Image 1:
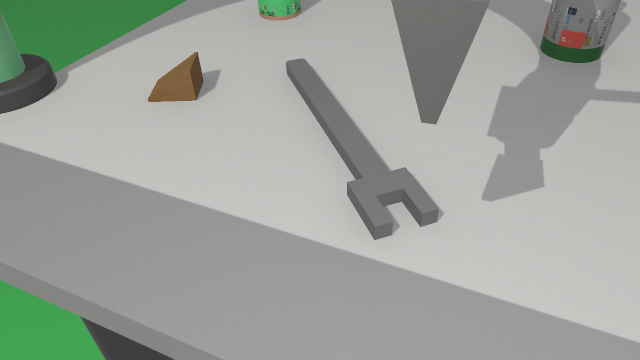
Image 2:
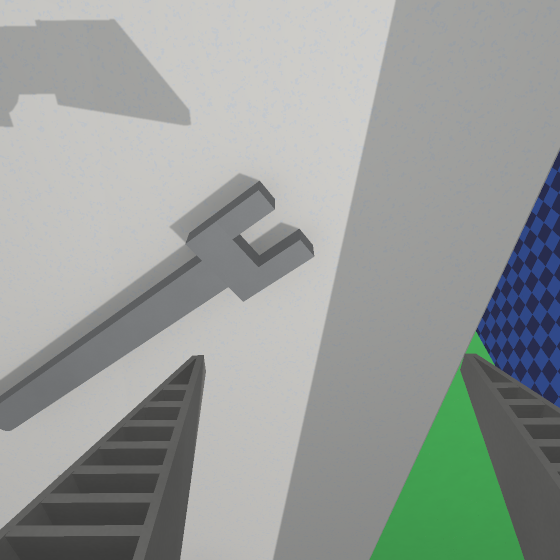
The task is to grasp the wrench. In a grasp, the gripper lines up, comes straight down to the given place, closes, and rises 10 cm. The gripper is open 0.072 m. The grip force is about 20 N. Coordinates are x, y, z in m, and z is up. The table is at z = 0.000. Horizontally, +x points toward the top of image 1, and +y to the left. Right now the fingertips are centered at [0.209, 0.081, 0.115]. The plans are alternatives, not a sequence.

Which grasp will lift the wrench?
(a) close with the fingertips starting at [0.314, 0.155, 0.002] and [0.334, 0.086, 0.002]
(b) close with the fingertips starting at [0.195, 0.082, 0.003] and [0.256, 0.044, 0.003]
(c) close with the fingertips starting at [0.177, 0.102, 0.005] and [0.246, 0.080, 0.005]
(a)
